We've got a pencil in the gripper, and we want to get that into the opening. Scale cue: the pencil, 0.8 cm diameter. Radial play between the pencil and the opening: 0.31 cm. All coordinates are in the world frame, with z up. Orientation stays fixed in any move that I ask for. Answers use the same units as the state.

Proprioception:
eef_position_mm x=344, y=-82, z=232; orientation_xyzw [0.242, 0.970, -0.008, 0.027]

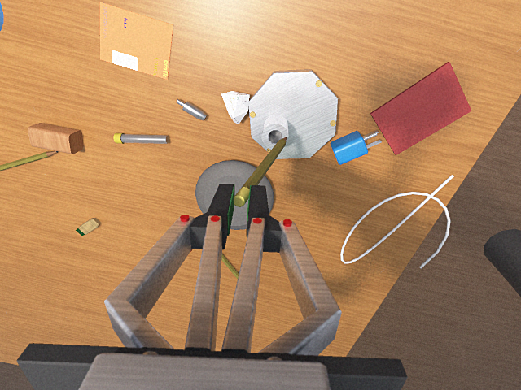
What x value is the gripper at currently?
344 mm
